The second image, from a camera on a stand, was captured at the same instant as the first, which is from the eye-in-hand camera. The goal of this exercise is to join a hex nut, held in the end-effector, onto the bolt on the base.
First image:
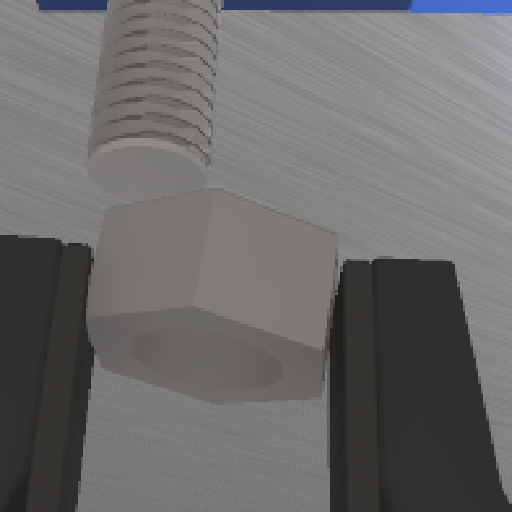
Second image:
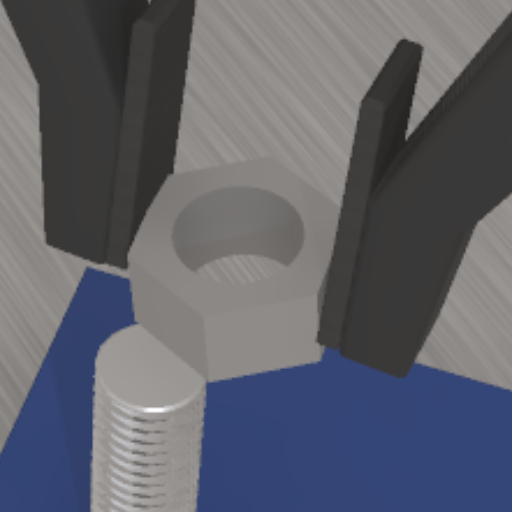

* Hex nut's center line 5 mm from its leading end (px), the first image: (214, 313)
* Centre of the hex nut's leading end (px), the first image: (225, 249)
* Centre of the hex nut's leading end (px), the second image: (242, 302)
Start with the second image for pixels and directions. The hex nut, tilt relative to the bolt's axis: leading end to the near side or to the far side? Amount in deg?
2.1 degrees to the near side
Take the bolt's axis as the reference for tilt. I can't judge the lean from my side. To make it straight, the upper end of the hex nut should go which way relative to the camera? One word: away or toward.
toward
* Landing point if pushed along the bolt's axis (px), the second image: (237, 358)
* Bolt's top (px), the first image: (147, 176)
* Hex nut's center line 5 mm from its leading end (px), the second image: (240, 262)
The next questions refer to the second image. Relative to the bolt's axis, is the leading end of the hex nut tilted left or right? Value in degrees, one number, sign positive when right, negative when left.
6.2
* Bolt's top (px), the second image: (151, 365)
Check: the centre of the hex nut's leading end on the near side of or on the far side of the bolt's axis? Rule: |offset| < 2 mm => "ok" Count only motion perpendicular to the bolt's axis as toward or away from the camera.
ok
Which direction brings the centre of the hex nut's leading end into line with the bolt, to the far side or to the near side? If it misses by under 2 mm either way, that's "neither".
neither
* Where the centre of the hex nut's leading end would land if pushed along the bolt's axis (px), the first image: (230, 155)
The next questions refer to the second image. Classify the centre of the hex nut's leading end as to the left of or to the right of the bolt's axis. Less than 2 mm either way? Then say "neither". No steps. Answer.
Right
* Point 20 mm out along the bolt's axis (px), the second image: (159, 214)
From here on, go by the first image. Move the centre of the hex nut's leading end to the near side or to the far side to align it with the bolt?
Far side
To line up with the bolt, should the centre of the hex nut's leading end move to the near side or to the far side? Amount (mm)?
4 mm to the far side
